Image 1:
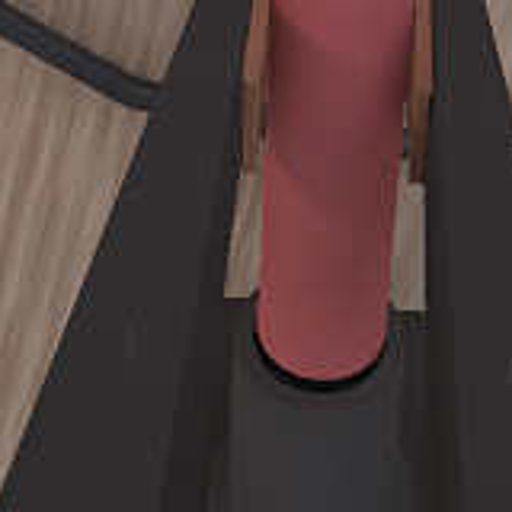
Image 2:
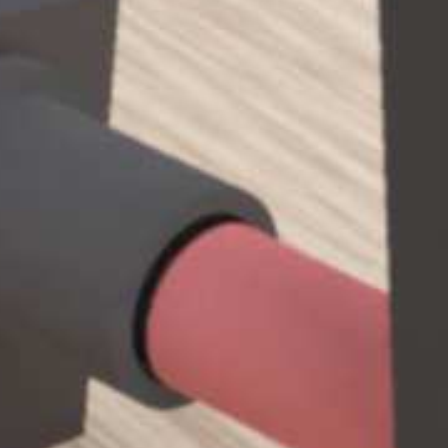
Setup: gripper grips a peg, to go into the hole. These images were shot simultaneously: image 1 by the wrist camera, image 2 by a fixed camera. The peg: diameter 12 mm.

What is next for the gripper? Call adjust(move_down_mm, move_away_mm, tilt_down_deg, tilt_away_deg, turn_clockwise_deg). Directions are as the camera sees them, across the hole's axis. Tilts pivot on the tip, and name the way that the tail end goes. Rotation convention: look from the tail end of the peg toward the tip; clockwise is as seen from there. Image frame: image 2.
adjust(-0.1, 0.1, 0, 0, 0)
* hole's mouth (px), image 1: (319, 334)
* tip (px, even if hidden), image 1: (321, 333)
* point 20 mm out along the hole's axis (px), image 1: (329, 165)
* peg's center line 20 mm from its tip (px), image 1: (332, 164)
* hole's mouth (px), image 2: (197, 299)
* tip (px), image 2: (198, 301)
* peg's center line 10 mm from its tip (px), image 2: (306, 355)
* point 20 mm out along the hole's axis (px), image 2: (420, 410)
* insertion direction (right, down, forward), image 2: [-0.68, -0.36, 0.64]
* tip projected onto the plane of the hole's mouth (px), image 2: (196, 300)
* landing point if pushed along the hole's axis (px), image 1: (320, 334)
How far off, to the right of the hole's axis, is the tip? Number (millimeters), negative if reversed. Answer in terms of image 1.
0.1
